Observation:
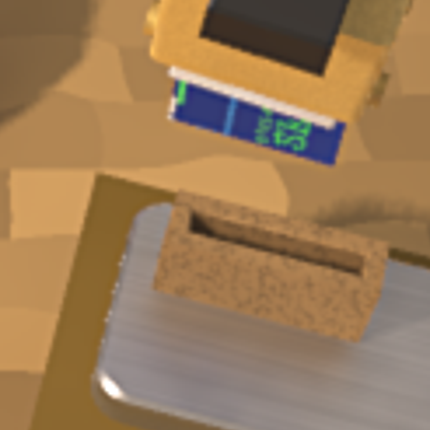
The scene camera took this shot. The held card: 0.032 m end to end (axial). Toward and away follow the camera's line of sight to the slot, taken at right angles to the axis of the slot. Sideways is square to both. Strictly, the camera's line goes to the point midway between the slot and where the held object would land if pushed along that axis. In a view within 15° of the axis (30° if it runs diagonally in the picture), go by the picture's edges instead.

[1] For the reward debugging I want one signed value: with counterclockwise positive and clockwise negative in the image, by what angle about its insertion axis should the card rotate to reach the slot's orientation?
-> 5.3°
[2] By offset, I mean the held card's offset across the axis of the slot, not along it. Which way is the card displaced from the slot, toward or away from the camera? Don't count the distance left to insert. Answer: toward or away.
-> away
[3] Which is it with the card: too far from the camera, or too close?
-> Too far from the camera, 5.6 mm.
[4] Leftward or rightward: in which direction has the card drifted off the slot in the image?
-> Leftward
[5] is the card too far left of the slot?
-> yes
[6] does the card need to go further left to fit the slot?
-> no
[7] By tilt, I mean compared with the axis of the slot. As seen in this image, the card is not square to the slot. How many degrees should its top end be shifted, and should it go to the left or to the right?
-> 3.7 degrees, to the right
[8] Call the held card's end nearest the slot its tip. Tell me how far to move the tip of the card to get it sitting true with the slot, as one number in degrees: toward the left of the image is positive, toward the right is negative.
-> 3.7°
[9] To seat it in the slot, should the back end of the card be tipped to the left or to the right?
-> right
